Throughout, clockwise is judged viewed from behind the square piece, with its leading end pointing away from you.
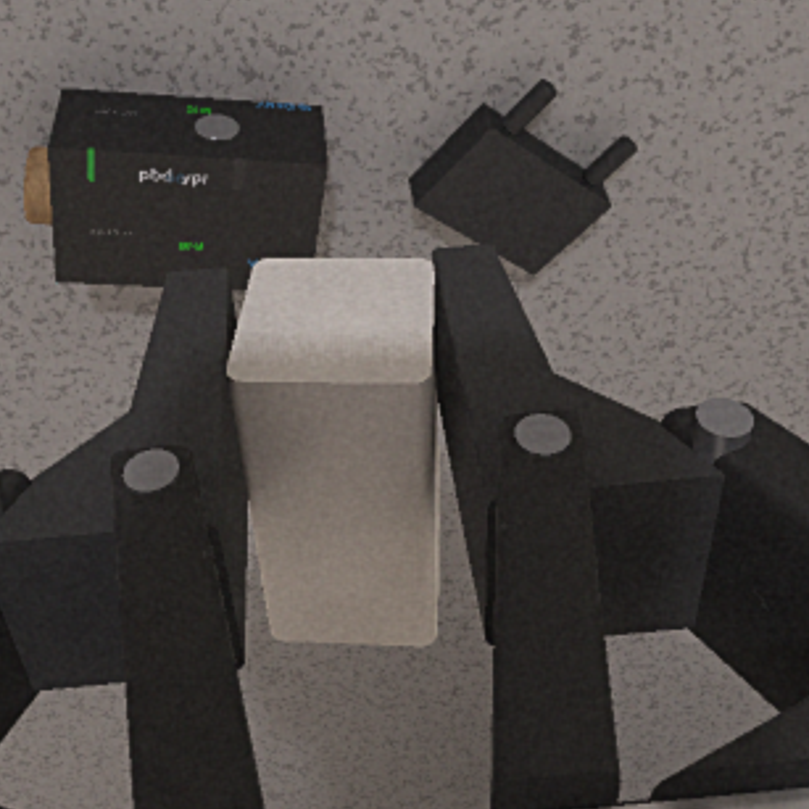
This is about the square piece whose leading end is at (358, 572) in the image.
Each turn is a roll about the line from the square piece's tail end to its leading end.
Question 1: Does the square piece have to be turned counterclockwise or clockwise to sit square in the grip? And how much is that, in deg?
Counterclockwise, 9°
